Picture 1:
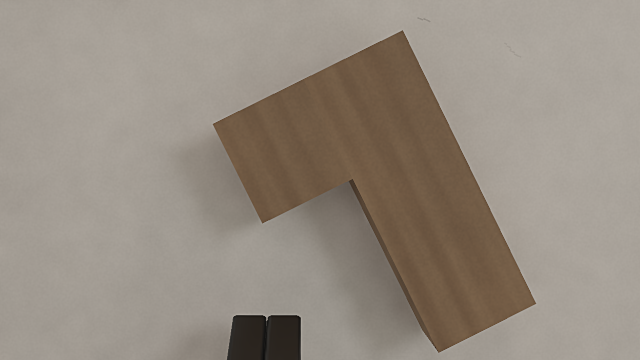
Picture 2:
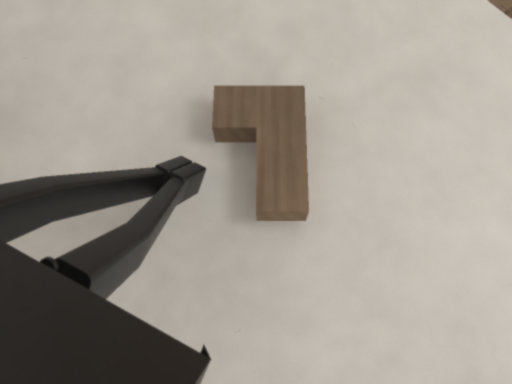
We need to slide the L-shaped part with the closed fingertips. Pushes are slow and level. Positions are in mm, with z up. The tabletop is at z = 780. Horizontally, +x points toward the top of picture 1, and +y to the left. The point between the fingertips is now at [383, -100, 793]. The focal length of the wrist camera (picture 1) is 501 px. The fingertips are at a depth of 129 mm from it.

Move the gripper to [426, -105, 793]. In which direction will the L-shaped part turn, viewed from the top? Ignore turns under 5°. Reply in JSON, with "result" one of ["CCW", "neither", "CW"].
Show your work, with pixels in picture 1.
The push goes from [268, 333] to [290, 166].
In picture 1, it goes mostly up.
The center of mass is at [381, 181].
The push's line passes left of the center of mass.
Pushing up, left of the center of mass, turns it clockwise.
Answer: {"result": "CW"}
